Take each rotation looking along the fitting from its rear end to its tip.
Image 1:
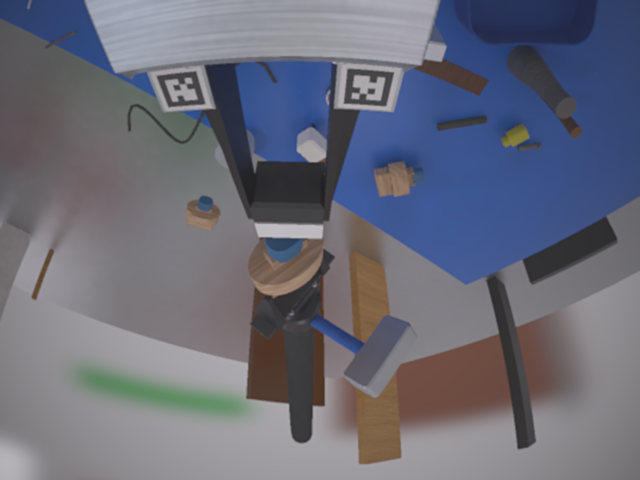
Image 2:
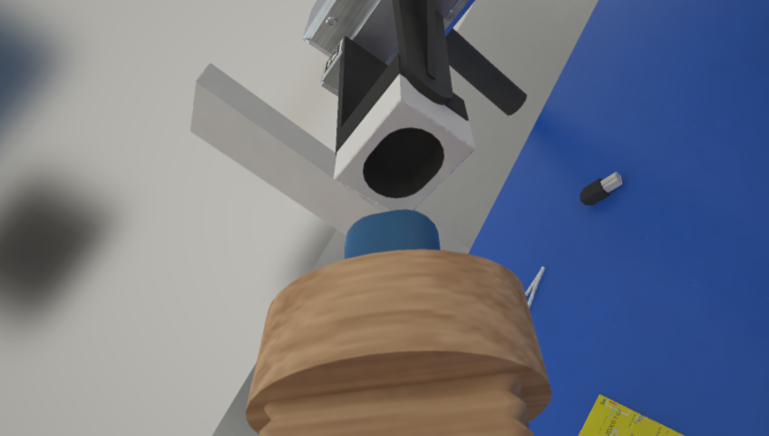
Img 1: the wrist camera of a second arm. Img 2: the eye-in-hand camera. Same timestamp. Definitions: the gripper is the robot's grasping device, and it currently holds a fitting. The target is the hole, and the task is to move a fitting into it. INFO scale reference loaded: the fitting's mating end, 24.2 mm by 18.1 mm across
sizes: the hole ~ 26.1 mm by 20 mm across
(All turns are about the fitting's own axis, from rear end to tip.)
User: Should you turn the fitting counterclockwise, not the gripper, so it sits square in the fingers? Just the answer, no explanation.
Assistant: no
